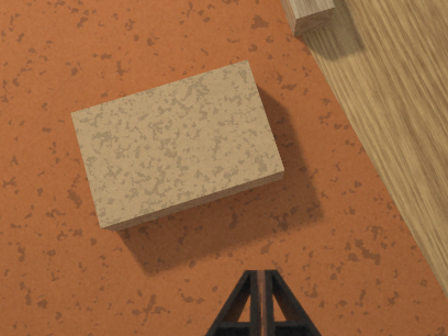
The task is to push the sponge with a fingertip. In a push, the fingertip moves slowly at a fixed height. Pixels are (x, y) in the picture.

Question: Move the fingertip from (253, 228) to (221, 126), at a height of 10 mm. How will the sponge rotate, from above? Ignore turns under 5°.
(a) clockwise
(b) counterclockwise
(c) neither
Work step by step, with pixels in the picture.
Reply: In the picture, it goes mostly up.
The center of mass is at (180, 147).
The push's line passes right of the center of mass.
Pushing up, right of the center of mass, turns it counterclockwise.
Answer: b
